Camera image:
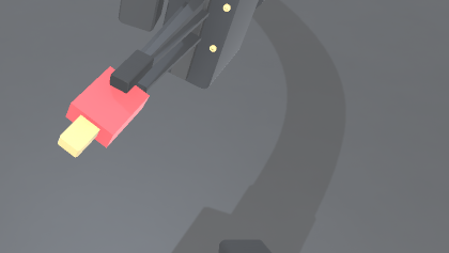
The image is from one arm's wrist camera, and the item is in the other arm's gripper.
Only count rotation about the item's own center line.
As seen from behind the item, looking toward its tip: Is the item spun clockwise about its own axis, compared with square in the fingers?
No

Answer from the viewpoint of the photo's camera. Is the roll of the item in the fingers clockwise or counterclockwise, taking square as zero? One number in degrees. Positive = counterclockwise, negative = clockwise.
-12.8

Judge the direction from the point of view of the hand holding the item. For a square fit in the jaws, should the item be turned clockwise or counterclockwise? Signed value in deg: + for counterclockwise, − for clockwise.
-12.8

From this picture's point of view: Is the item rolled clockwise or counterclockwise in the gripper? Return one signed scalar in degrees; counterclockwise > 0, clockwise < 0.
-12.8
